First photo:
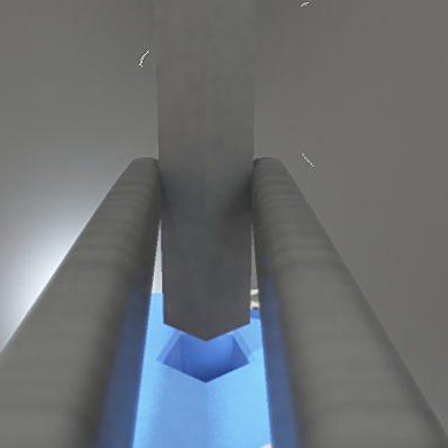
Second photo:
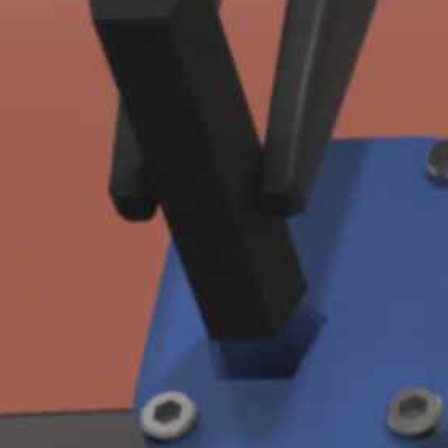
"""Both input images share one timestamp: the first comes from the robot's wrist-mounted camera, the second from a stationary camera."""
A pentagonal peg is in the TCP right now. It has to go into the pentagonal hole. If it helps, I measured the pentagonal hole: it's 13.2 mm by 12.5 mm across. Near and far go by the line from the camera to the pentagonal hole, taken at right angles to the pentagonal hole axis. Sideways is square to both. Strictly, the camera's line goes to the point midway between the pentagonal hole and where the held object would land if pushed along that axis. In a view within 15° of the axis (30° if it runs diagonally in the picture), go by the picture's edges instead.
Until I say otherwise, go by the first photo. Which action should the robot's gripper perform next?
It's lined up and straight, so push it straight in.
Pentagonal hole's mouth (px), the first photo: (206, 350)
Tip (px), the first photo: (206, 316)
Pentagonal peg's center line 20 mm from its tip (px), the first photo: (206, 191)
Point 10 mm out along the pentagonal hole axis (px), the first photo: (206, 292)
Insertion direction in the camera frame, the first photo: [0.00, 0.93, 0.36]
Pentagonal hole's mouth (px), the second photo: (263, 336)
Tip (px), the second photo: (251, 303)
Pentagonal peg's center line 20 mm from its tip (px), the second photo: (212, 191)
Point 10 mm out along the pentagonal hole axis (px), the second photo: (244, 283)
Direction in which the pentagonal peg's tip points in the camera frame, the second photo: [0.11, 0.70, 0.70]
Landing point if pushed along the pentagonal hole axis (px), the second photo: (262, 336)
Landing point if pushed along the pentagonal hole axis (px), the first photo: (206, 351)

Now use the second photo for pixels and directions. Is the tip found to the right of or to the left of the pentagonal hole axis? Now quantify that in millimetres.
0.0 mm
